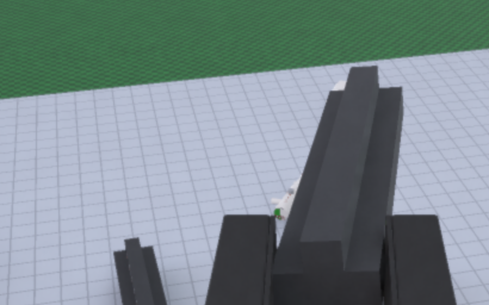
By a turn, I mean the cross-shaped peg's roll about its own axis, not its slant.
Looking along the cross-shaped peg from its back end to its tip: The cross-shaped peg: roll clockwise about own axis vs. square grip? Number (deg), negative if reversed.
-5
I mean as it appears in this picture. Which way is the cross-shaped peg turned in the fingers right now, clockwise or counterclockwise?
counterclockwise
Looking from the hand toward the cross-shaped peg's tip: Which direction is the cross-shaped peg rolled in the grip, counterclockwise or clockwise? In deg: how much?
counterclockwise, 5°
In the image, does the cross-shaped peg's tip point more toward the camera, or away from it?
away
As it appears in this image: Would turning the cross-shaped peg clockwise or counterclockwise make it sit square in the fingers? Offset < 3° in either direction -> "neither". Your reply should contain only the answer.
clockwise
